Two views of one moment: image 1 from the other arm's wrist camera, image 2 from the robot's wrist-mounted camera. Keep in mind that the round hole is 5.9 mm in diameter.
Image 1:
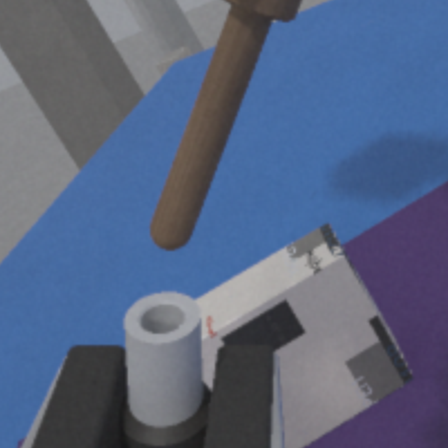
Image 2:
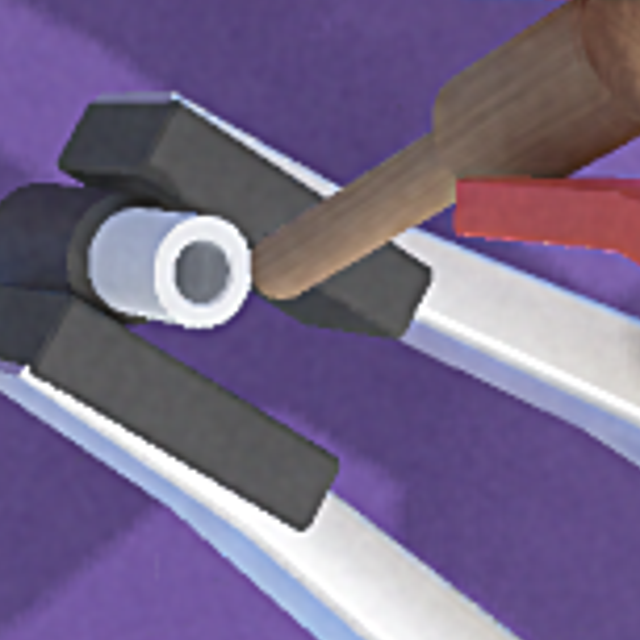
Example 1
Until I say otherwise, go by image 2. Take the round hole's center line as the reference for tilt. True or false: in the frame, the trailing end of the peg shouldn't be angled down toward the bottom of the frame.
False
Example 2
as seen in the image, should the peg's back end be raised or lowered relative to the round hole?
it should be lowered.
